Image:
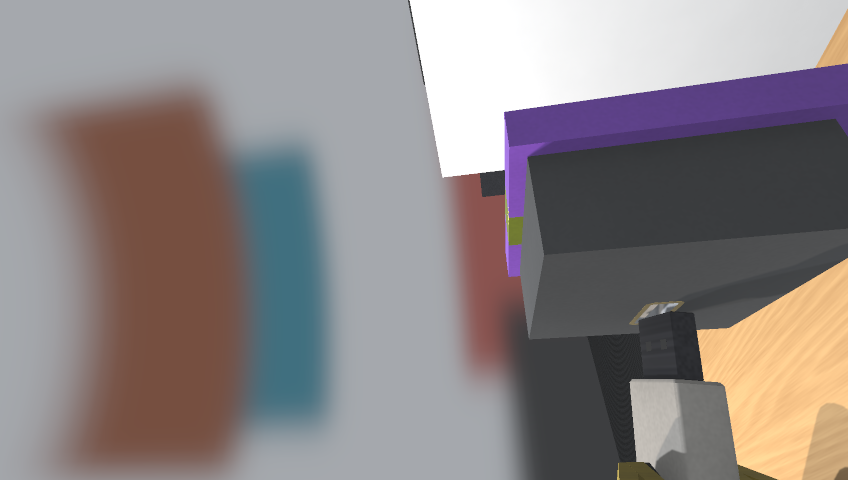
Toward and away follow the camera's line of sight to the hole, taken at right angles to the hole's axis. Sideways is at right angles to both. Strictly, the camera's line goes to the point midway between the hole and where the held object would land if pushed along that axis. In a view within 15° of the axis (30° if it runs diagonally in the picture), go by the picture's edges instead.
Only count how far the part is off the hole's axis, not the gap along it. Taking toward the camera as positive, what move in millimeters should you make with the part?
-2 mm

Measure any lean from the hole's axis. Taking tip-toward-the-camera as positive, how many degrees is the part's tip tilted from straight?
6 degrees

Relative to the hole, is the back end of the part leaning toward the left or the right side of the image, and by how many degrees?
Toward the left side, 9 degrees

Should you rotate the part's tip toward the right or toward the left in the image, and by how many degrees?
Toward the left, 9°

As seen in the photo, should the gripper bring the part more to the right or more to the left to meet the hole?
It should bring it more to the left.

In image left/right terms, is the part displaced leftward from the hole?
No

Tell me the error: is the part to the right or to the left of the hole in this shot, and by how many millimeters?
To the right, 1 millimeter
